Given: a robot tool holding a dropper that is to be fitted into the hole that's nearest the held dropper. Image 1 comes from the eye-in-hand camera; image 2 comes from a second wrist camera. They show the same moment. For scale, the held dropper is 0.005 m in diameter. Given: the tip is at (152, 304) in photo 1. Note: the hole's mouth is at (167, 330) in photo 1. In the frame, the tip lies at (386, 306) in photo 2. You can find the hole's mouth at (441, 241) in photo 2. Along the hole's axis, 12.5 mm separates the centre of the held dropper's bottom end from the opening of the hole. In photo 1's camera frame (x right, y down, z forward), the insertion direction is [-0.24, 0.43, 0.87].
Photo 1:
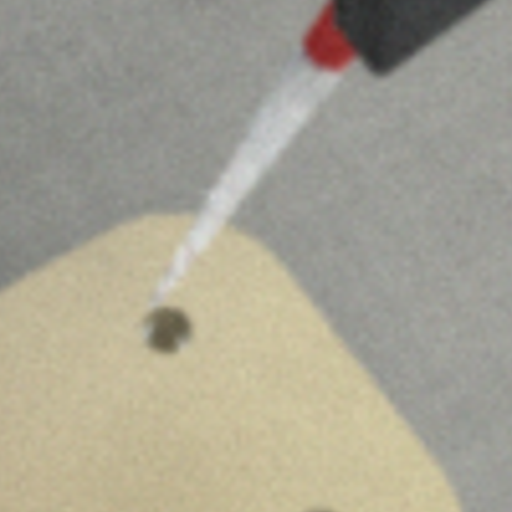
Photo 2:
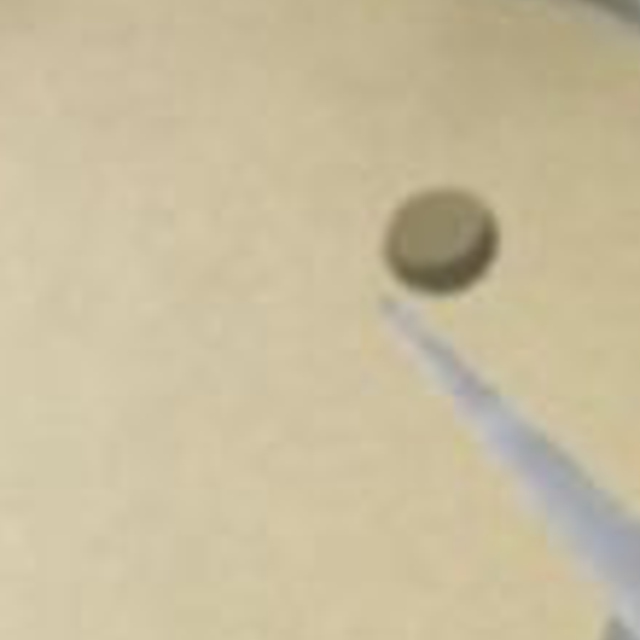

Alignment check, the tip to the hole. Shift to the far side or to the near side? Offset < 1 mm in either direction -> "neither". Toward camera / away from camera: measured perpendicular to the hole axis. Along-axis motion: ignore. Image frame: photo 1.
Far side
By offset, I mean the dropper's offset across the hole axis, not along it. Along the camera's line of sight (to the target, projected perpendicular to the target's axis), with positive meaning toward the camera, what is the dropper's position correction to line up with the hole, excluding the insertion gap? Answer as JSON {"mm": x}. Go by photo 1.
{"mm": -3.6}
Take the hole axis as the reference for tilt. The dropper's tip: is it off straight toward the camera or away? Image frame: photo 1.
Toward, by 15°.
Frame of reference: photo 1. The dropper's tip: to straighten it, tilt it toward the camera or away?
Away, by 15°.
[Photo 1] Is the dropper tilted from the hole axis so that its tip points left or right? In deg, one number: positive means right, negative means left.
-12
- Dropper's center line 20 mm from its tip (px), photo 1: (226, 197)
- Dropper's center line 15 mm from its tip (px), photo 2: (514, 442)
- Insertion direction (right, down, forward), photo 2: [-0.30, -0.26, 0.92]
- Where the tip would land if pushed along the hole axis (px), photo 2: (362, 225)
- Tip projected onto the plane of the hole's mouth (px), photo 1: (139, 350)
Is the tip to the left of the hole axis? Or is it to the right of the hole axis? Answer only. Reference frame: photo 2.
Left
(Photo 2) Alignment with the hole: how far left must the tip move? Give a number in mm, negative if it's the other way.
-3.7
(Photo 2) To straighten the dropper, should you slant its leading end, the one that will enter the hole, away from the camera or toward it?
away
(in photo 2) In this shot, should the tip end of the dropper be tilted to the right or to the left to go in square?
It should be tilted to the right.
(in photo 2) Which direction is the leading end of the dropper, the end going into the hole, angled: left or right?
left
